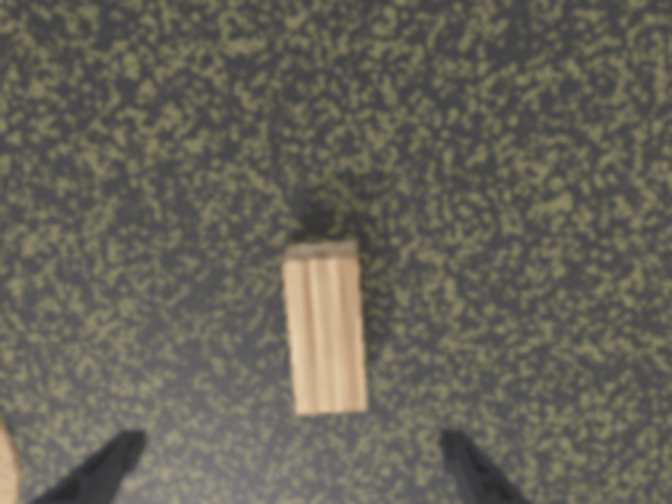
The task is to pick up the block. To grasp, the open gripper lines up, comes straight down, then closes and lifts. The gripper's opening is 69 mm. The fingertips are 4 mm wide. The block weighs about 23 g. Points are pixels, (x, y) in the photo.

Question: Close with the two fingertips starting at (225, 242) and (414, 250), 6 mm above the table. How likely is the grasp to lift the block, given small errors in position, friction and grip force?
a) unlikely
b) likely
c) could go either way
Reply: c
